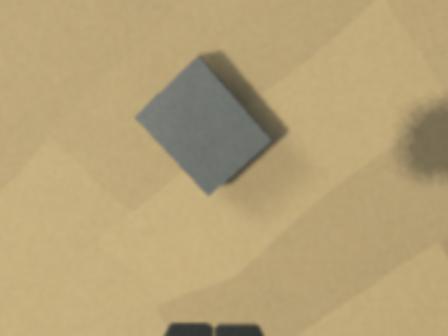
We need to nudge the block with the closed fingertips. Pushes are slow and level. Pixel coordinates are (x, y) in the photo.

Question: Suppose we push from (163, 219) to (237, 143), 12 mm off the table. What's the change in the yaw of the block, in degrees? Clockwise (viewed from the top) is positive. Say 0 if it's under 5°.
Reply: -59
